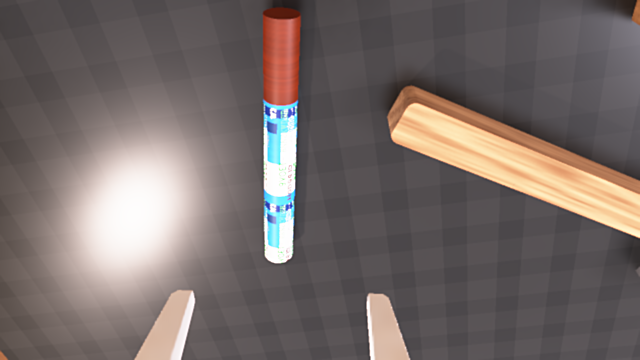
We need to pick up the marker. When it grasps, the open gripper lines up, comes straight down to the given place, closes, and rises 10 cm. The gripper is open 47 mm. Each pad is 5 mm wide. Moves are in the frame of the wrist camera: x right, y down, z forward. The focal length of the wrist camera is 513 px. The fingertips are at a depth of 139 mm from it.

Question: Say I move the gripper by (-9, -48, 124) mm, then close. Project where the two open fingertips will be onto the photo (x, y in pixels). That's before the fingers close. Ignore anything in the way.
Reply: (235, 148) and (327, 149)

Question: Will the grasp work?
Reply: Yes

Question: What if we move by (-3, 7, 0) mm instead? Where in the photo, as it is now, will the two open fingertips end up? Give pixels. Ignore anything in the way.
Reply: (183, 320) and (357, 323)

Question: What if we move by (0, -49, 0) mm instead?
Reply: (193, 113) and (367, 116)

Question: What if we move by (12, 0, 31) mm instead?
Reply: (252, 275) and (394, 277)

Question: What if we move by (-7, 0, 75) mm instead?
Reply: (221, 256) and (334, 258)

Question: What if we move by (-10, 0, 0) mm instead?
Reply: (157, 296) and (331, 299)

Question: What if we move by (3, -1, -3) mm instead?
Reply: (202, 295) and (379, 298)

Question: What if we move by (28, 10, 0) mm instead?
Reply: (297, 334) and (471, 337)

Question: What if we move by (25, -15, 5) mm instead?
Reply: (288, 239) and (456, 242)
